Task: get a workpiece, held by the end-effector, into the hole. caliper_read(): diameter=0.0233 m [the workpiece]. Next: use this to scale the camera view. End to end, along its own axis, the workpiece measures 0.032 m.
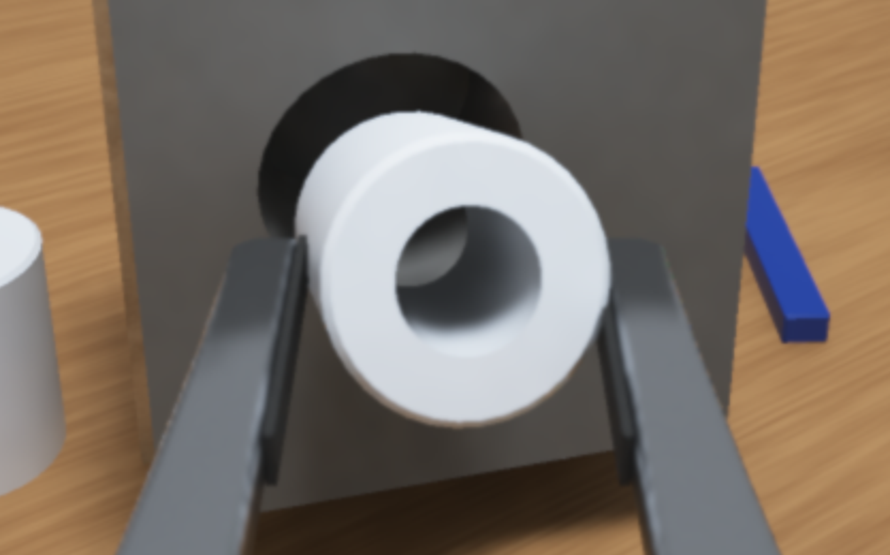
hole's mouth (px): [394, 177]
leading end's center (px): [410, 227]
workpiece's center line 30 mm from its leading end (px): [465, 276]
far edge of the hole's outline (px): [437, 280]
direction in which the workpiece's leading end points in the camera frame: [-0.17, 0.04, 0.98]
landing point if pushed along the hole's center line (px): [393, 187]
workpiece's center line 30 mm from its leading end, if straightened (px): [489, 418]
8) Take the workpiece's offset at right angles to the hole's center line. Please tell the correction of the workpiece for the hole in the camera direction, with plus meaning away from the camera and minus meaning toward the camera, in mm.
-1.1 mm
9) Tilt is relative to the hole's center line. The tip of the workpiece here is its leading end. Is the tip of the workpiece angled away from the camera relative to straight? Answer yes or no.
yes
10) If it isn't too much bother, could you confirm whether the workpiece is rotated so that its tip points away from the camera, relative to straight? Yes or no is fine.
Yes
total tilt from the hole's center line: 24°
